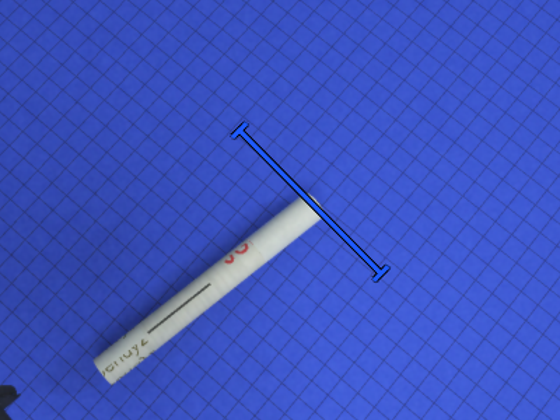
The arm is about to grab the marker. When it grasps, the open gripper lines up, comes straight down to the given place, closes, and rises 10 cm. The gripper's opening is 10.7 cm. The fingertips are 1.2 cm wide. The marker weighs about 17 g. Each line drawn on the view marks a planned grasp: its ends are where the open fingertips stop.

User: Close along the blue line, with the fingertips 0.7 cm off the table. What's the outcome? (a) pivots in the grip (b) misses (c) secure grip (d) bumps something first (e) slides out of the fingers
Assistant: c
